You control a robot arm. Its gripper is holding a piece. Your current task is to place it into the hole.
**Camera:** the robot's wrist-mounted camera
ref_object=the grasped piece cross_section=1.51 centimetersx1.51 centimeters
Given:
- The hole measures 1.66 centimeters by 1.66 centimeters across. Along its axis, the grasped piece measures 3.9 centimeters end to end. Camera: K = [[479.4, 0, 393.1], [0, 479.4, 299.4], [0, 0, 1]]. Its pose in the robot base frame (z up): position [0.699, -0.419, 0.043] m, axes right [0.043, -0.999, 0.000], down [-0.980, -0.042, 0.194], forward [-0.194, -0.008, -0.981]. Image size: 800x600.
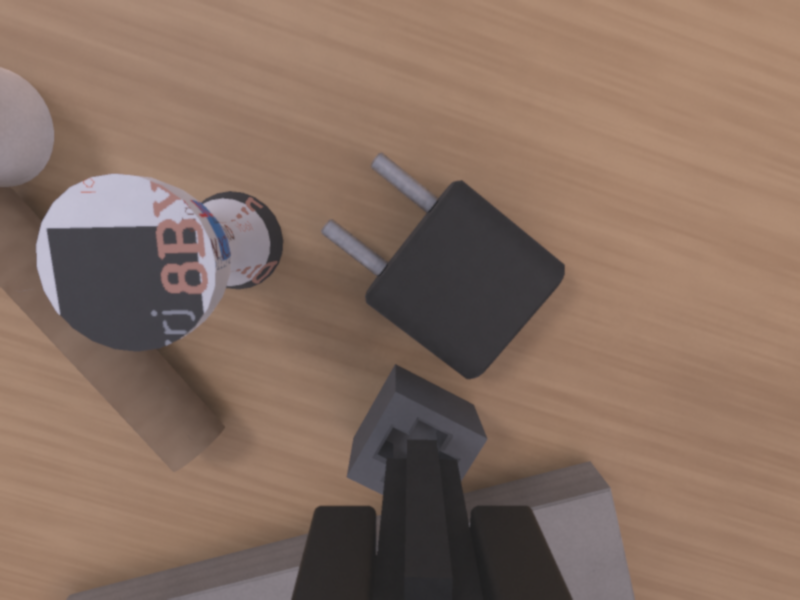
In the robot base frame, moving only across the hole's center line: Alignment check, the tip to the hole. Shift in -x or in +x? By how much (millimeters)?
-x, 1.6 mm
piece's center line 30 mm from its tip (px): (425, 575)

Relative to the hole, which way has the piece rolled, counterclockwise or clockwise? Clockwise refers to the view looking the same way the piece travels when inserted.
counterclockwise

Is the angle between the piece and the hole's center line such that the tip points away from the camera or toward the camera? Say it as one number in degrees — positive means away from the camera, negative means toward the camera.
+1
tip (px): (421, 472)

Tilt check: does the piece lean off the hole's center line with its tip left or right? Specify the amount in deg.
right, 2°
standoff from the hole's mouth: 8.6 mm

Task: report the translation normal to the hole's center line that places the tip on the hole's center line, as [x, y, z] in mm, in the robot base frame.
[-1.6, 0.6, 0.0]
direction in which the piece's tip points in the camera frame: [0.04, -0.18, 0.98]

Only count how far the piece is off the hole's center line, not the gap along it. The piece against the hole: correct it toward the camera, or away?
away

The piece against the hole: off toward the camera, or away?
toward the camera
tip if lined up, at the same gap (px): (418, 479)
